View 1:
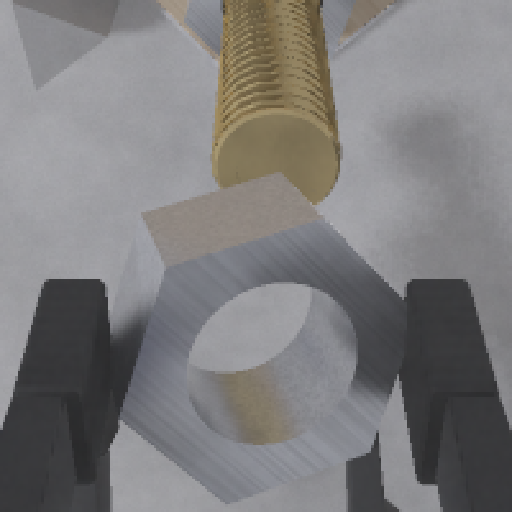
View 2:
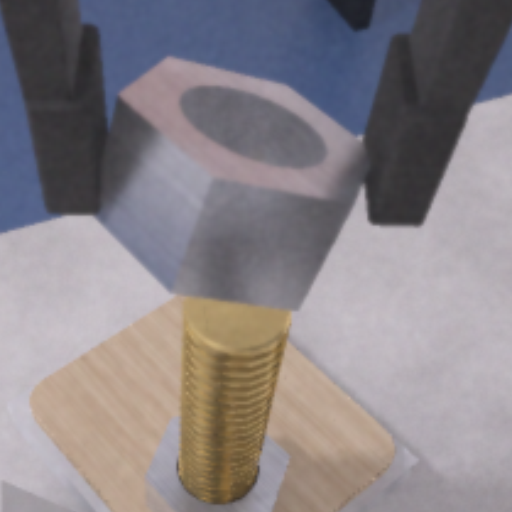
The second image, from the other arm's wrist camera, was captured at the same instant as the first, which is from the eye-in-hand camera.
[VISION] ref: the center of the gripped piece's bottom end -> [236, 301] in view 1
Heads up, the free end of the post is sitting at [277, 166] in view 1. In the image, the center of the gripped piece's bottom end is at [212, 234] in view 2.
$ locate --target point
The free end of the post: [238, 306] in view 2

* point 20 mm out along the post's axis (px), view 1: [279, 233]
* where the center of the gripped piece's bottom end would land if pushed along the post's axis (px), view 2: [205, 333]
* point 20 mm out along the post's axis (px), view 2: [246, 238]
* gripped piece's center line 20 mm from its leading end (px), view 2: [253, 127]
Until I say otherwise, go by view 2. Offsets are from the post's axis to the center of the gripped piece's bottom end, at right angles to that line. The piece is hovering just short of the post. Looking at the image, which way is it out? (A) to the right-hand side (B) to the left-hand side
B
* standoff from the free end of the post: 28.1 mm
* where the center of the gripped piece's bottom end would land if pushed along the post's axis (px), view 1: [239, 200]
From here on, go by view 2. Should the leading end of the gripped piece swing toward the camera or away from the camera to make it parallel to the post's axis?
away
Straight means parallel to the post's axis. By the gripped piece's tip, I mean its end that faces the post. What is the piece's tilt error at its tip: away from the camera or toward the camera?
The tip is off by 15° toward the camera.
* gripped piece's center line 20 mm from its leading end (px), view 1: [273, 364]
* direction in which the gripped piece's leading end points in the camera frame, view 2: [-0.28, 0.66, 0.70]
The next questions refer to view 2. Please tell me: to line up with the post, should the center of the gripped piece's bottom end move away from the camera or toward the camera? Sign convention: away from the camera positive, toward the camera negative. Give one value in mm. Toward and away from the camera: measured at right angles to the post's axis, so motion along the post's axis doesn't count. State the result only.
+7.8
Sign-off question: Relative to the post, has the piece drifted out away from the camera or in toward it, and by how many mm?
In toward the camera, 7.8 mm
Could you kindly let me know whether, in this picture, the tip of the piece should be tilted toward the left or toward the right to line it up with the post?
The tip should be tilted toward the right.
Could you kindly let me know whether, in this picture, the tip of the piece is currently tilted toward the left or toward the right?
The tip is tilted toward the left.
